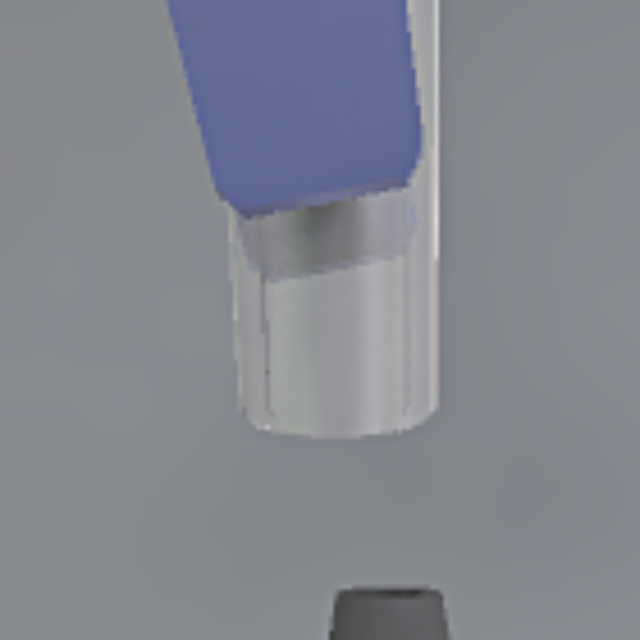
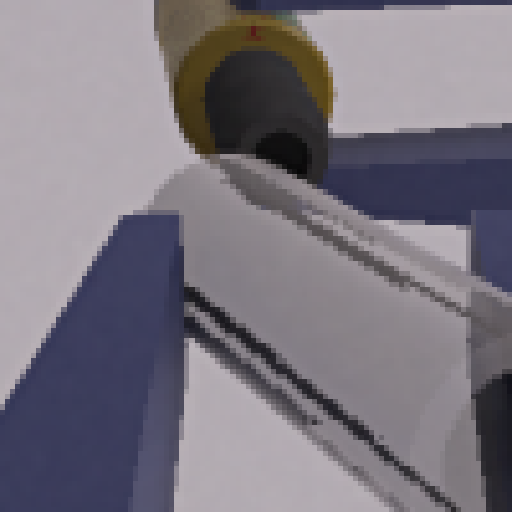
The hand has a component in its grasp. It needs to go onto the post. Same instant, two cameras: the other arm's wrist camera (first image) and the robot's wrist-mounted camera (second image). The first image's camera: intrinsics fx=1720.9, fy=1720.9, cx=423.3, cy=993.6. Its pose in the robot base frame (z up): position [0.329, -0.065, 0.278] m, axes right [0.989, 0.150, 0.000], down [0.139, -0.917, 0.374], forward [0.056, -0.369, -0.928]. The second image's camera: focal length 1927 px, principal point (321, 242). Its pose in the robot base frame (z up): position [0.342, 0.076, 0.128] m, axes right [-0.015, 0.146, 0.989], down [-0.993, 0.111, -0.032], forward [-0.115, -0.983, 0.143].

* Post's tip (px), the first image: (388, 592)
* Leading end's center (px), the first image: (338, 407)
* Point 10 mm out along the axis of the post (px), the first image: (386, 451)
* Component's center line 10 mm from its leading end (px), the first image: (334, 266)
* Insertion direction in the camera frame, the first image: [0.01, 0.94, 0.35]
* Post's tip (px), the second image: (281, 160)
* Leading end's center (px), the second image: (224, 244)
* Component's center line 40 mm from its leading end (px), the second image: (455, 404)
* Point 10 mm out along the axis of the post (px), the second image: (294, 188)
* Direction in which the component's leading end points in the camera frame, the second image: [-0.39, -0.24, 0.89]
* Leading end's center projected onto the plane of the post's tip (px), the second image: (213, 204)
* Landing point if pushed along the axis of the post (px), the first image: (342, 583)
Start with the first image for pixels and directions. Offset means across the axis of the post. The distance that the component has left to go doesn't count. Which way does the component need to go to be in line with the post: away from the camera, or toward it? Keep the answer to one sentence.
It needs to go toward the camera.
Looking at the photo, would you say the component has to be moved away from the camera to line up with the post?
No
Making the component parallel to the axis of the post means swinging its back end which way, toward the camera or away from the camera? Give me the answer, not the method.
Away
